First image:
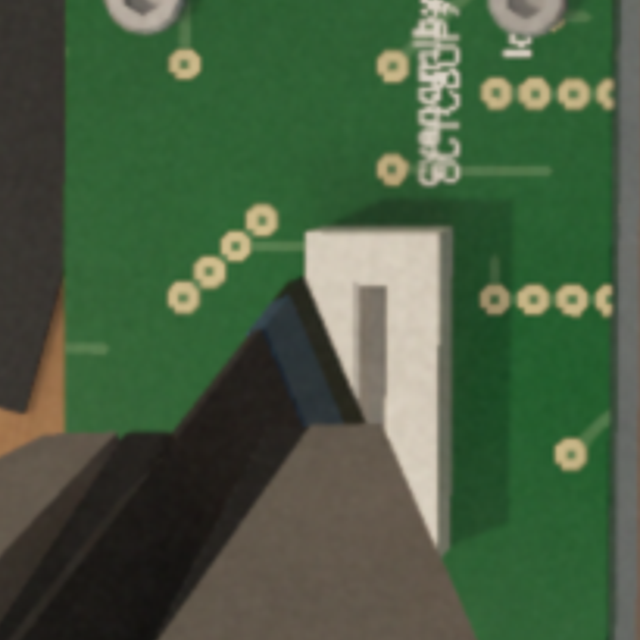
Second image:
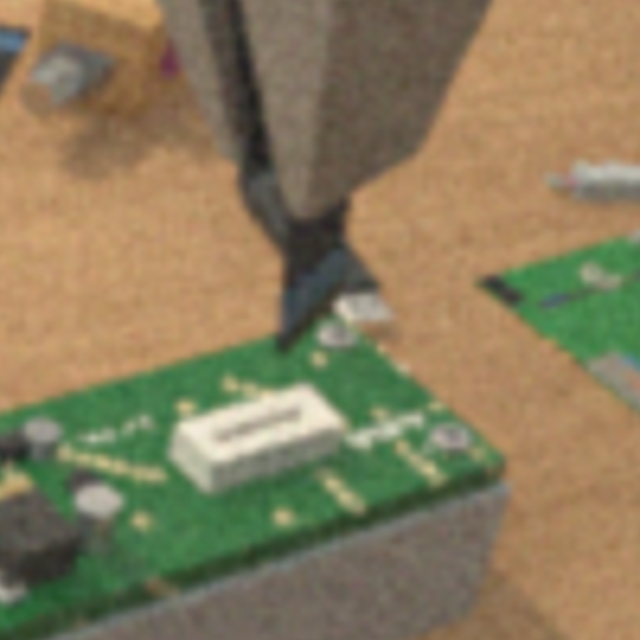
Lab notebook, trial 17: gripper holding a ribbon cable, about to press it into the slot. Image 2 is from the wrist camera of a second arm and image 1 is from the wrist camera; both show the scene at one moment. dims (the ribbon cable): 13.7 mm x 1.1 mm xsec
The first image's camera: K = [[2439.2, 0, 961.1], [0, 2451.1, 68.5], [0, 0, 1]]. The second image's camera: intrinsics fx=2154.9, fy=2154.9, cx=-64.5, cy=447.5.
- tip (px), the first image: (341, 386)
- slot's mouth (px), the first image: (371, 398)
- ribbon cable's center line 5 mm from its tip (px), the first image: (324, 415)
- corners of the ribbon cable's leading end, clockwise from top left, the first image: (287, 281), (304, 275), (394, 489), (377, 495)
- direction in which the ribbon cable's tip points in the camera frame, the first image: [-0.05, -0.19, 0.98]
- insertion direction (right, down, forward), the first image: [-0.03, -0.01, 1.00]
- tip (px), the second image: (309, 326)
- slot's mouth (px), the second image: (261, 423)
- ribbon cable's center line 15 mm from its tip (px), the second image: (317, 232)
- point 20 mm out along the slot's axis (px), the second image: (290, 295)
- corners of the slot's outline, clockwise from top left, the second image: (211, 433), (301, 405), (309, 413), (219, 441)
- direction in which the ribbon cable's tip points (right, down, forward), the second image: [0.06, 0.71, 0.70]
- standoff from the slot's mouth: 16 mm
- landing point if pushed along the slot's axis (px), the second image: (286, 424)
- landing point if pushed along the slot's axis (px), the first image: (395, 351)
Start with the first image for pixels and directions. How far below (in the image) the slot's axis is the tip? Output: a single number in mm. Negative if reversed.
-3
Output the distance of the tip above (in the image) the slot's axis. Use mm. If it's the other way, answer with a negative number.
3
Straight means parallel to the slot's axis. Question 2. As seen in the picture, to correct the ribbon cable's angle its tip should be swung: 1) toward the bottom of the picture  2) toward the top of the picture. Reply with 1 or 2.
1
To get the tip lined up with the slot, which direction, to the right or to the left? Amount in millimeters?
left, 2 mm
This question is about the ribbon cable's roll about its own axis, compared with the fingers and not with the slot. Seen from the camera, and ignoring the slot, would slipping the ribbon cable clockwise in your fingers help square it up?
Yes
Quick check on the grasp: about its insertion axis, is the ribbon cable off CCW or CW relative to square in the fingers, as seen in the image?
CCW
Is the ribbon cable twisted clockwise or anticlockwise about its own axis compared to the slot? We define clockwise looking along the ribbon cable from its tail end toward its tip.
anticlockwise
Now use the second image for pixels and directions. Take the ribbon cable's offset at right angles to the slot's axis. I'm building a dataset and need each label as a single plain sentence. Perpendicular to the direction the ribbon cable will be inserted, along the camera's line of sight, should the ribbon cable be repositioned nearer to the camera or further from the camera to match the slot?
It should be repositioned nearer to the camera.
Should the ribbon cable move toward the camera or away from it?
toward
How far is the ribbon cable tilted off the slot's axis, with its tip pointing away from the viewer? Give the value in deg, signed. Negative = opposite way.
8
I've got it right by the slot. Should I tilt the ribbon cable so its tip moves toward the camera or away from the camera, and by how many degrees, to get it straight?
Tip toward the camera, 8°
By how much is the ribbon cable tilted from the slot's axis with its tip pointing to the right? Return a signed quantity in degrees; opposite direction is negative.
6
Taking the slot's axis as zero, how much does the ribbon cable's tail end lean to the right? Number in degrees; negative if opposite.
-6
